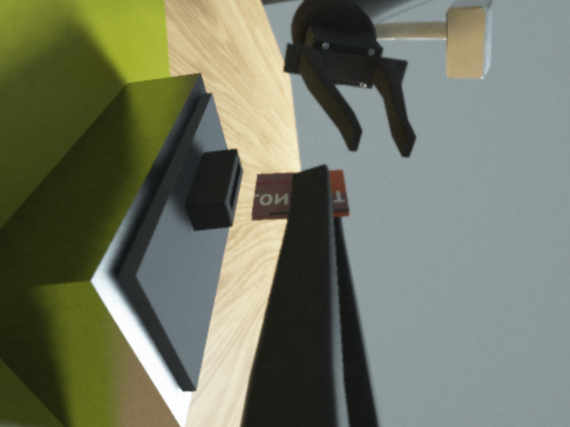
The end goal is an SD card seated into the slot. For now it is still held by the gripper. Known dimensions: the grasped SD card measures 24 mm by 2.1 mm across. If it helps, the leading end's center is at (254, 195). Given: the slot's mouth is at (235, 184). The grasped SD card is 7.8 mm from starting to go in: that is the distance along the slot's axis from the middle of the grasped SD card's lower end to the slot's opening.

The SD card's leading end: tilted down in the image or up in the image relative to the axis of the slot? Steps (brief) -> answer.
Leading end at (254, 195)
30 mm back along its center line: (340, 191)
If it were straight, that would be at (340, 185)
The difference has a component of 6.0 px down in the image
At about 2.9 px/mm, that's 6.0 / 2.9 = 2.1 mm
Its back end leans asin(2.1 / 30) = 4° that way, so its leading end points up in the image
=> up
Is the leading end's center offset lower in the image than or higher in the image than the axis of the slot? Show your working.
Leading end at (254, 195), slot at (235, 184)
Gap along the axis ≈ 7.8 mm
Pushed straight in, it lands at (232, 198)
Its miss has a component of 13.1 px down in the image
Scale that way ≈ 2.78 px/mm
Offset = 13.1 / 2.78 = 4.7 mm
=> lower
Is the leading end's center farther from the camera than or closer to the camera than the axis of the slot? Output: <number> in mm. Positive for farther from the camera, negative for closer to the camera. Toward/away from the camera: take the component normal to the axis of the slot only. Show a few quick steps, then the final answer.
Leading end at (254, 195), slot at (235, 184)
Gap along the axis ≈ 7.8 mm
Pushed straight in, it lands at (232, 198)
Its miss has a component of 4.3 px closer to the camera
Scale that way ≈ 0.67 px/mm
Offset = 4.3 / 0.67 = 6.4 mm
=> -6.4
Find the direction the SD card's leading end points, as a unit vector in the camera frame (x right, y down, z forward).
[-1.00, 0.05, 0.03]
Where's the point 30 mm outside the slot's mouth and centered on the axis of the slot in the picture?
(316, 175)
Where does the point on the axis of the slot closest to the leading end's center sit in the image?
(256, 182)
